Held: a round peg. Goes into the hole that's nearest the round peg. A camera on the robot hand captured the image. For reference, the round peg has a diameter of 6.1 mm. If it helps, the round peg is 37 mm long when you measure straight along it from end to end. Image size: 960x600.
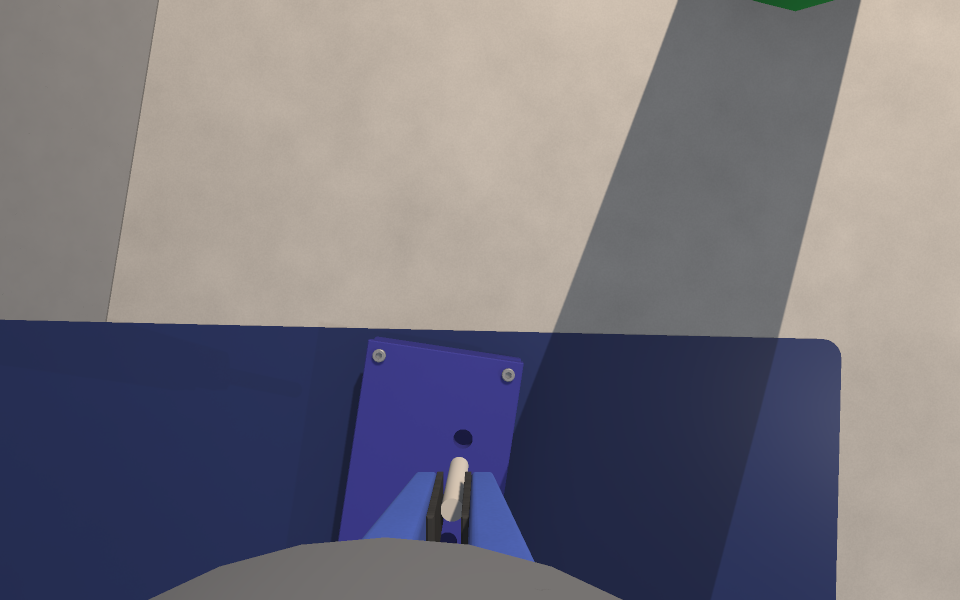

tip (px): (459,466)
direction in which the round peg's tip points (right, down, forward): [0.01, 0.00, 1.00]
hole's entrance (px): (462,439)
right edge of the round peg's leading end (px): (468,466)
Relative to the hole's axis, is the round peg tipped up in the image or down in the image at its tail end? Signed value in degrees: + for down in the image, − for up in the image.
0.0
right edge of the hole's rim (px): (472,439)
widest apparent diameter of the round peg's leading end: 18 px
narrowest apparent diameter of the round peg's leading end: 18 px
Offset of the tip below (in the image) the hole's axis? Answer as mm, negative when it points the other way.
-0.6
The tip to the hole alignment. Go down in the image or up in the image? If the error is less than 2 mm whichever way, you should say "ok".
ok
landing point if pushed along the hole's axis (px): (462,437)
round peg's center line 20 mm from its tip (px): (455,486)
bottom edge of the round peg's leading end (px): (459,475)
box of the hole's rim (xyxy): [453, 429, 472, 448]
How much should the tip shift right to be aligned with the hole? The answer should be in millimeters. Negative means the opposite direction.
0.1
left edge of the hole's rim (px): (453,439)
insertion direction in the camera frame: [0.00, 0.00, 1.00]
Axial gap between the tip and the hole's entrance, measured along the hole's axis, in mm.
Hard to tell when looking along the axis: roughly 24 to 47 mm. A look from the side would settle it.
